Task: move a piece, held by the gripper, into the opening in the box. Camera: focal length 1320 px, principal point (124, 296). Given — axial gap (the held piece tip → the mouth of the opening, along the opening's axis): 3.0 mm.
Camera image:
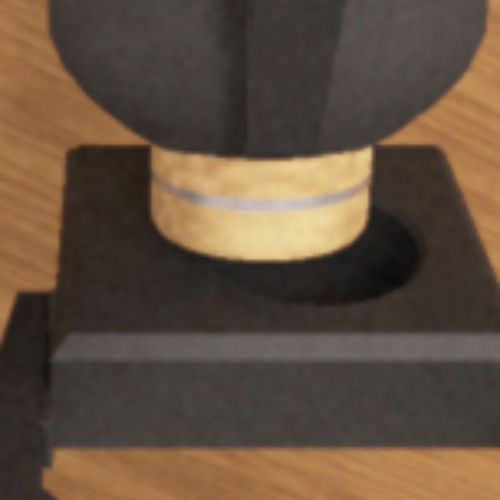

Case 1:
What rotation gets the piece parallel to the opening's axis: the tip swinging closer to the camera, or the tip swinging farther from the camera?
farther
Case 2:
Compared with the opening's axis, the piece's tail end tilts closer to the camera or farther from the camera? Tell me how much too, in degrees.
farther, 11°
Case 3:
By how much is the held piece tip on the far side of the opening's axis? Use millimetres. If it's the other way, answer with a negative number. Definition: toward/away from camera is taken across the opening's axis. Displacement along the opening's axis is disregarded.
-1
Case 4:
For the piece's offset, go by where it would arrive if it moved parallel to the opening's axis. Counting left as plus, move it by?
-8 mm
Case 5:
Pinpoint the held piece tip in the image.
(258, 222)
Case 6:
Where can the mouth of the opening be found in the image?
(311, 239)
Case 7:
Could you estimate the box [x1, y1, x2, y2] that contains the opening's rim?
[204, 185, 419, 300]
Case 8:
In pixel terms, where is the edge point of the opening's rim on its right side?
(419, 247)
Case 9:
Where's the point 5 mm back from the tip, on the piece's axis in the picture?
(259, 188)
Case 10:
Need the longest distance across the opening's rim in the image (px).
216 px
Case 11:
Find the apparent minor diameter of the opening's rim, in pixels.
114 px
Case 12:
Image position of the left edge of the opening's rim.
(204, 231)
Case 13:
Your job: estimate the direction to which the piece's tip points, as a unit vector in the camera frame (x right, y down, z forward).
[0.01, 0.92, 0.40]
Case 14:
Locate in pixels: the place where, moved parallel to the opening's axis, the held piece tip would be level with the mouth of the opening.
(256, 239)
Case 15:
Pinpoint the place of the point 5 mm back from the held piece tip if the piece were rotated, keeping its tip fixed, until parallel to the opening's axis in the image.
(260, 191)
